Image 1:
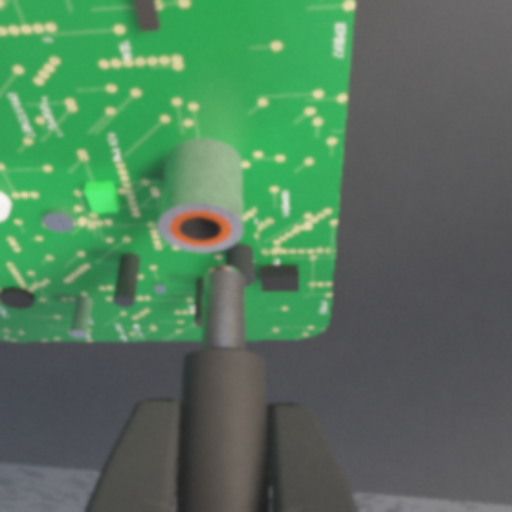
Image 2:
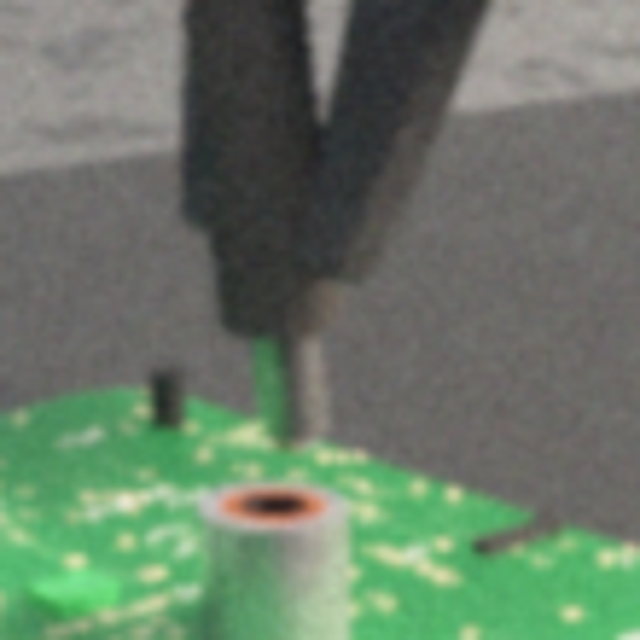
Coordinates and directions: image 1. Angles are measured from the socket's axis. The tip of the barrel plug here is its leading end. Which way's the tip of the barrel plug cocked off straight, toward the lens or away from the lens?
Toward
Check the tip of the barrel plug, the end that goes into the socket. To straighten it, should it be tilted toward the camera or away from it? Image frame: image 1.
Away from it
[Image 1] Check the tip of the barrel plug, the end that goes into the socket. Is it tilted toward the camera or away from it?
Toward the camera
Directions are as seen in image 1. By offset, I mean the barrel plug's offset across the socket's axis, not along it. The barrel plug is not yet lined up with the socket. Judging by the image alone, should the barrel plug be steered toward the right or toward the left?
Toward the left
